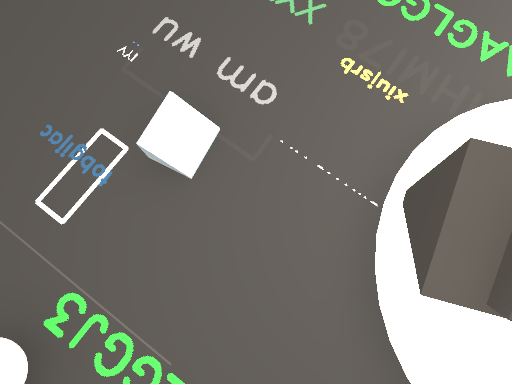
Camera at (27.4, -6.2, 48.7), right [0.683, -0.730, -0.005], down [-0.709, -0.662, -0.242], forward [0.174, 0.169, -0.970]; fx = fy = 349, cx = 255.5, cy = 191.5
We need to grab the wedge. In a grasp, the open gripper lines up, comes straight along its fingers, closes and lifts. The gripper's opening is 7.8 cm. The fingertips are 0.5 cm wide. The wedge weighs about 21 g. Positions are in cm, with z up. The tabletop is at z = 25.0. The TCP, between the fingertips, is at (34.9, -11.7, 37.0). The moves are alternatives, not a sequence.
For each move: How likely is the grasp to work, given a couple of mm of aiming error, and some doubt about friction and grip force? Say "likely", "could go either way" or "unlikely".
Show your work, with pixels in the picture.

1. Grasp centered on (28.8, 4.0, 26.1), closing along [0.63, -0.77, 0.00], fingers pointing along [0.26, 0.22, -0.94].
Open fingertips: (106, 155) and (219, 162)
Their height above the table: 1.1 cm
Way in: clear.
The fingers overlap it by 0.8 cm from their tips.
They meet a corner or a slope.
That's too steep for friction to hold.
Answer: unlikely

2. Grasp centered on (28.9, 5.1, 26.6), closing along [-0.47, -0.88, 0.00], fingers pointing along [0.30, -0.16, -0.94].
Open fingertips: (136, 95) and (165, 198)
Their height above the table: 1.6 cm
Way in: clear.
The fingers overlap it by 1.2 cm from their tips.
They meet a corner or a slope.
That's too steep for friction to hold.
Answer: unlikely
